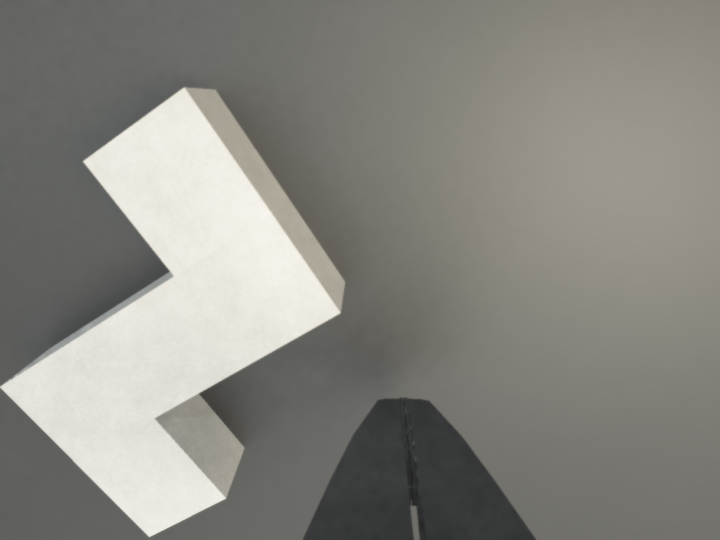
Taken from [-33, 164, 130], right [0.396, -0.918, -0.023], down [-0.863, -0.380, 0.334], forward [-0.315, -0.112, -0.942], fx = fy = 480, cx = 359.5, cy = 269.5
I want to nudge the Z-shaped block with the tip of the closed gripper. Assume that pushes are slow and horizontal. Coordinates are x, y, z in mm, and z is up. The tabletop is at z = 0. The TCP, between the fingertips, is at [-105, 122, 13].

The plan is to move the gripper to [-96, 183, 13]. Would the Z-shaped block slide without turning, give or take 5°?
No.
